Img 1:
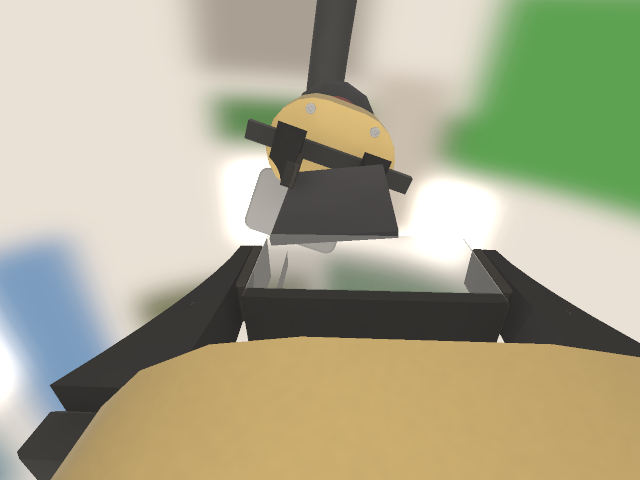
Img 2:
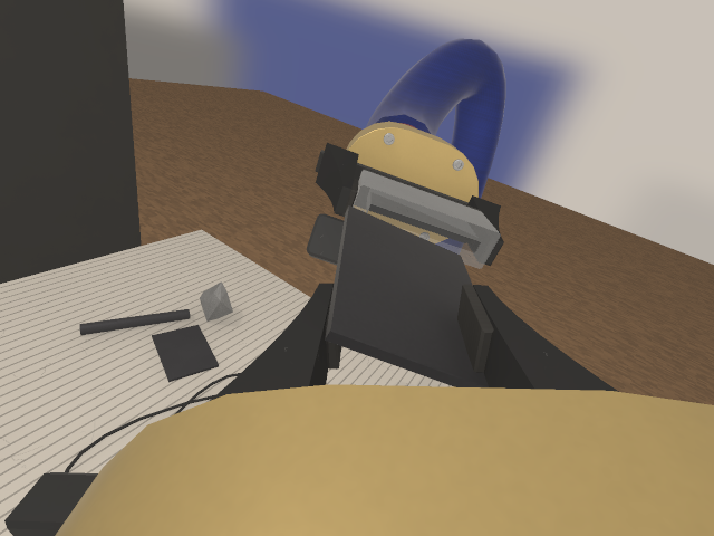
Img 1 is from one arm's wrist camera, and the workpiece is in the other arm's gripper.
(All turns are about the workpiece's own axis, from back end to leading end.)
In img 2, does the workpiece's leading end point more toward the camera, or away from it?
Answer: Away
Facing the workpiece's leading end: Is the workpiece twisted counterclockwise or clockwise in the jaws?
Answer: Counterclockwise
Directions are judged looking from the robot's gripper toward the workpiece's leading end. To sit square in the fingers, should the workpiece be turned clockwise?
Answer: No
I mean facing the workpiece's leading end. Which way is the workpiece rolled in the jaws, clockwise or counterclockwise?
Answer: Counterclockwise
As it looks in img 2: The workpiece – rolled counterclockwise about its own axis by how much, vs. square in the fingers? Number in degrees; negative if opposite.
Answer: -25
